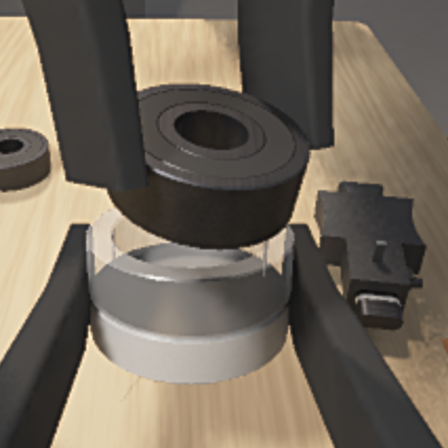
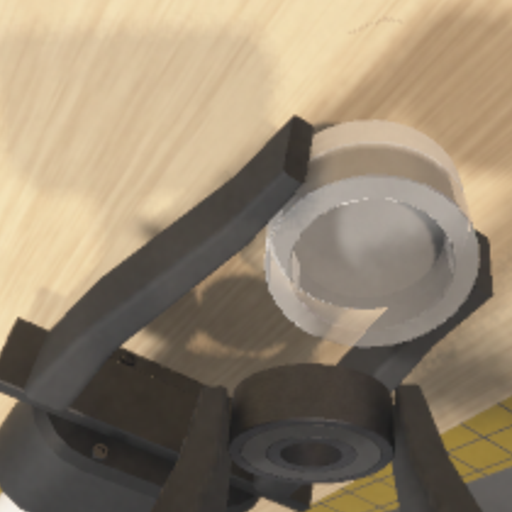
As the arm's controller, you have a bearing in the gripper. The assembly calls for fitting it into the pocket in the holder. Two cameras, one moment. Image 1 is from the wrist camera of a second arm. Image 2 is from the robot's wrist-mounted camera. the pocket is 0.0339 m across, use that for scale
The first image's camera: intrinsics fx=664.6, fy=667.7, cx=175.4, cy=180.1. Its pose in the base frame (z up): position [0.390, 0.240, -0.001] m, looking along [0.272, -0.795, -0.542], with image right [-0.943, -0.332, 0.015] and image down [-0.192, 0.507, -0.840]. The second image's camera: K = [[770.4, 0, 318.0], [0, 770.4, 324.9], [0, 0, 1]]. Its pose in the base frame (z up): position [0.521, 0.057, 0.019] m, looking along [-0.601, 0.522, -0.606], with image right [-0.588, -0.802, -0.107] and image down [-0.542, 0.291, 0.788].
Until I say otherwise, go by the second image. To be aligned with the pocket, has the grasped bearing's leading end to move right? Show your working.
Leading end at [312, 402], pocket at [371, 269]
Gap along the axis ≈ 18.9 mm
Pushed straight in, it lands at [312, 340]
Its miss has a component of 62.8 px left
Scale that way ≈ 4.6 px/mm
Offset = 62.8 / 4.6 = 13.7 mm
Answer: Yes
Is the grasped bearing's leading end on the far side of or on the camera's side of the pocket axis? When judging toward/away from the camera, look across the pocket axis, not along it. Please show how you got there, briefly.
The second image: leading end at [312, 402], pocket at [371, 269]
The first image: leading end at [200, 186], pocket at [189, 230]
Let g be the gap along the axis, d the offset away from the second image's camera, and s the offset to the right in the second image
s ≈ -13.6 mm
In the second image it looks 26.1 mm out along the axis: 0.61 g + 0.79 d + 0.05 s = 26.1
In the first image it looks 7.6 mm out along the axis: 0.91 g - 0.32 d + 0.26 s = 7.6
Solving: g = 19.0 mm, d = 19.2 mm
Answer: Far side
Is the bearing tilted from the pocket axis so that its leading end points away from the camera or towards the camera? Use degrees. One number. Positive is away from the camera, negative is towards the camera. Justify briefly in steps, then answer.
If it were straight, the bearing would be seen about 47° from end-on
It's seen about 64° from end-on
Its back end leans 64 - 47 = 17° away from the camera, so its leading end points towards the camera
Answer: -17
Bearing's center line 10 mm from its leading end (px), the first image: [209, 137]
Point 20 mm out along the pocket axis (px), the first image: [190, 141]
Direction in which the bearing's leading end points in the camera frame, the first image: [-0.14, 0.82, 0.56]
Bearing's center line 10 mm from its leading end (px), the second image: [311, 447]
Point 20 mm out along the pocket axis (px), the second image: [378, 333]
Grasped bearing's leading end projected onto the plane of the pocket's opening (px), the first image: [198, 283]
